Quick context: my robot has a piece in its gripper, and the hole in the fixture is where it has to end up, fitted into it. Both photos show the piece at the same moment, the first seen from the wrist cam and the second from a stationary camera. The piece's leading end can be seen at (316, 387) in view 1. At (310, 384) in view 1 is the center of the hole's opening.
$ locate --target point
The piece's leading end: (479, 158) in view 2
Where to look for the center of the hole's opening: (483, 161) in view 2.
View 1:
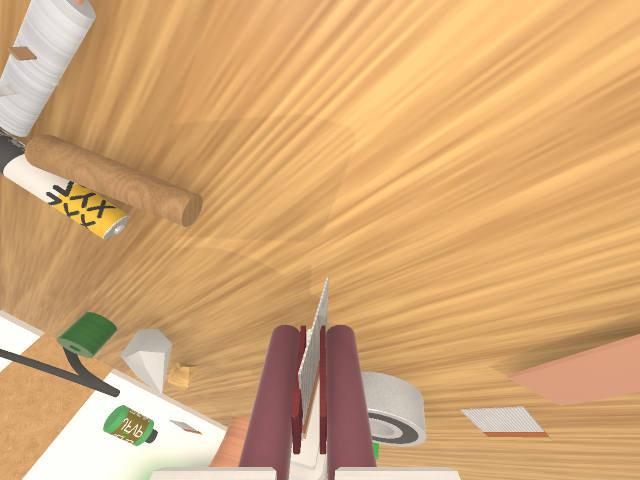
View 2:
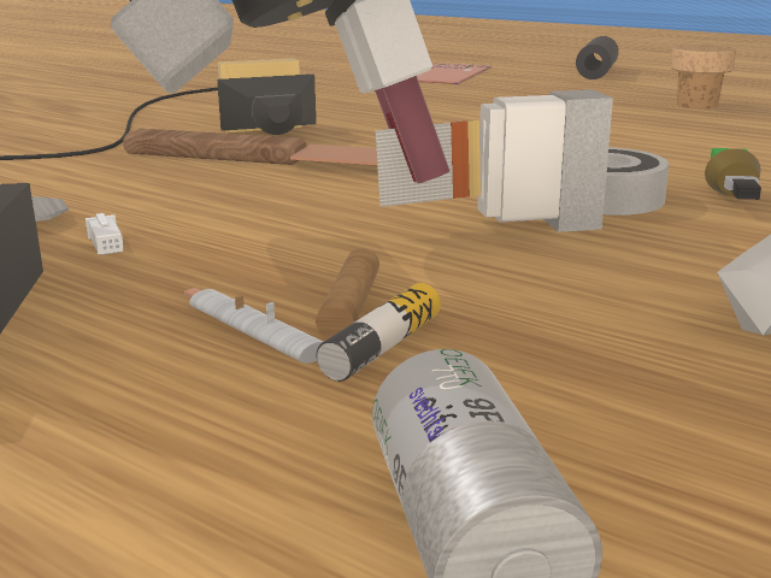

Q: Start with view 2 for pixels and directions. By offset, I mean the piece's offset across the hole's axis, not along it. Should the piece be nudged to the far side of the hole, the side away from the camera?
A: No
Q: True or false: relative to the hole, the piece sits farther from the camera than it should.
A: True
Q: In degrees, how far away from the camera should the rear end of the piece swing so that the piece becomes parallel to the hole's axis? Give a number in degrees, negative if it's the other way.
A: -1
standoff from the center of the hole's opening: 0.9 mm
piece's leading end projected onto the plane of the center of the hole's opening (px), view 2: (482, 157)
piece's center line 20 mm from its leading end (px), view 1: (316, 353)
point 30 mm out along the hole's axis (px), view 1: (307, 335)
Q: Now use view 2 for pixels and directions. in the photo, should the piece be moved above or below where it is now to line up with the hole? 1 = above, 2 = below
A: 2
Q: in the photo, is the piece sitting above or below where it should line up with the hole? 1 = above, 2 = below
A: 1
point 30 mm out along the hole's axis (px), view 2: (398, 165)
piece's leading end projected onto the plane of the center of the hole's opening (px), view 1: (316, 388)
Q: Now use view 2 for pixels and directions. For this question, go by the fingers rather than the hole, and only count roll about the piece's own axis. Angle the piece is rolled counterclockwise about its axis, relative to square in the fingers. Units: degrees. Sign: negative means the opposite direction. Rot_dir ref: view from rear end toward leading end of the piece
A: -13
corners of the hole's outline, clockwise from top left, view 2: (484, 120), (485, 121), (483, 200), (481, 199)
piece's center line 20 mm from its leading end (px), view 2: (423, 164)
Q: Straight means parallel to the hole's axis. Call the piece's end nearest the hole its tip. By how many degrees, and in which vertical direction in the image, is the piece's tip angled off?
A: 3° up
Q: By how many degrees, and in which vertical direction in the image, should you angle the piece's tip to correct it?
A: 3° down
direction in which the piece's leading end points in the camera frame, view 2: [0.98, -0.13, 0.15]
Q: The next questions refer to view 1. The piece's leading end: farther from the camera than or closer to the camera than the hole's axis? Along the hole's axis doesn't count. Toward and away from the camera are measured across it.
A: closer
